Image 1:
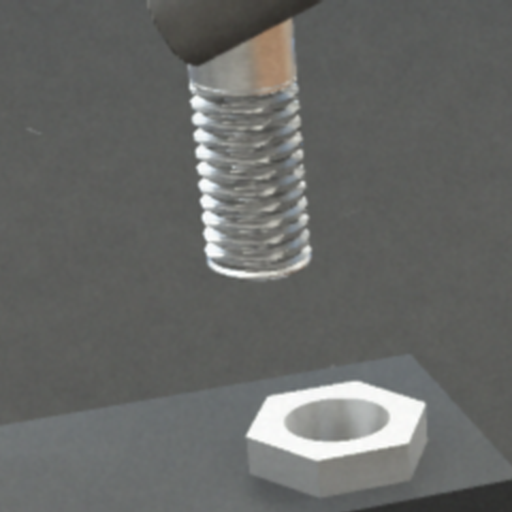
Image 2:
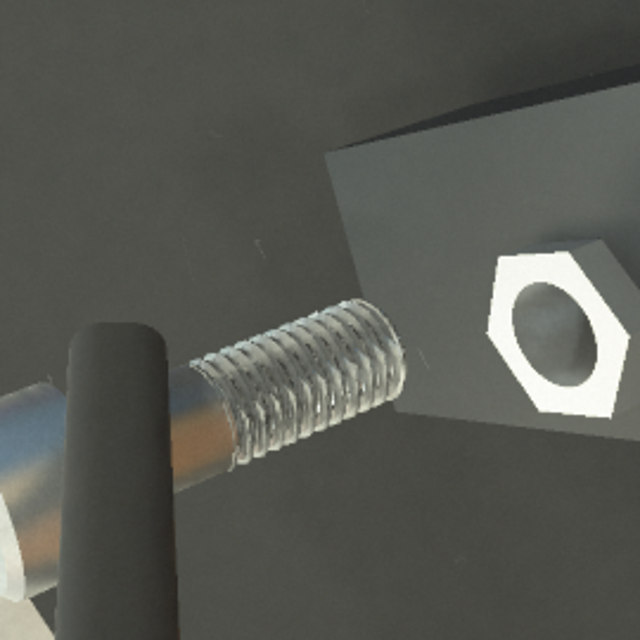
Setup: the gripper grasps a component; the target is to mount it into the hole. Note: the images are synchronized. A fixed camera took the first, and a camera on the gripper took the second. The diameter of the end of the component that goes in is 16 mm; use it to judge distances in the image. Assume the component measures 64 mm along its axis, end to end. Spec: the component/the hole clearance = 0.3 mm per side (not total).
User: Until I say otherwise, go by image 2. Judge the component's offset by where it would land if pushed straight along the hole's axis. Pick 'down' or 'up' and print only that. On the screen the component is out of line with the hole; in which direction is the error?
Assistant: up
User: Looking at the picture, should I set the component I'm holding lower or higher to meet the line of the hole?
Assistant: lower
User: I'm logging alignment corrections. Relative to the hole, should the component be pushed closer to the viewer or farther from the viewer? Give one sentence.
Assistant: It should be pushed closer to the viewer.
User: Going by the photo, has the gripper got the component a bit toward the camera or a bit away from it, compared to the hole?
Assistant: A bit away from the camera, 6.2 mm.
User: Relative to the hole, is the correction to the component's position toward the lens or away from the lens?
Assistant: Toward the lens
